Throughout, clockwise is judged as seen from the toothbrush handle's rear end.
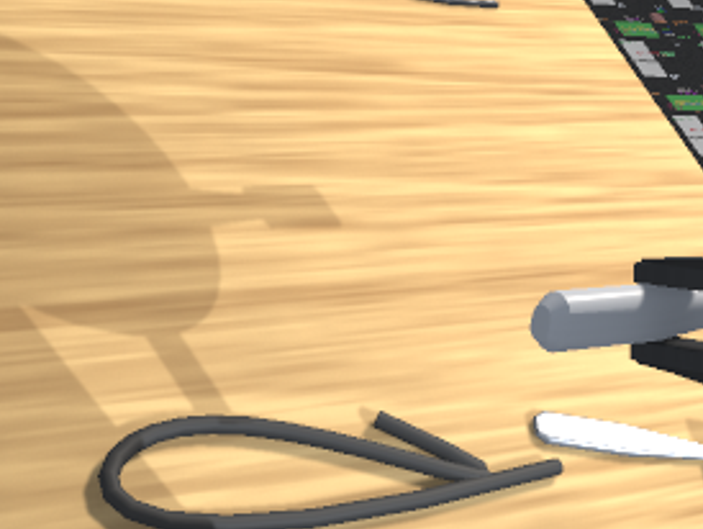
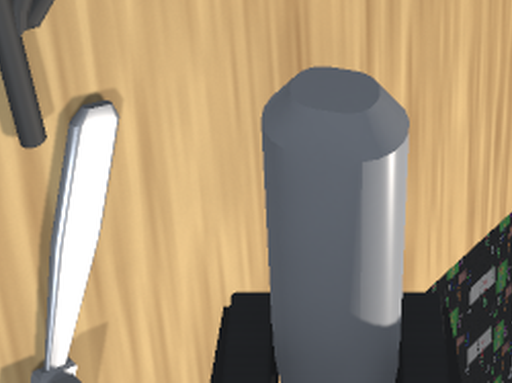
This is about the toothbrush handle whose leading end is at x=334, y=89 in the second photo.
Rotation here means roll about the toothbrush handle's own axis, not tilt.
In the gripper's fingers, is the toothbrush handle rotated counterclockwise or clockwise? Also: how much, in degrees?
Counterclockwise, 14°

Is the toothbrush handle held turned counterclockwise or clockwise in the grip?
Counterclockwise
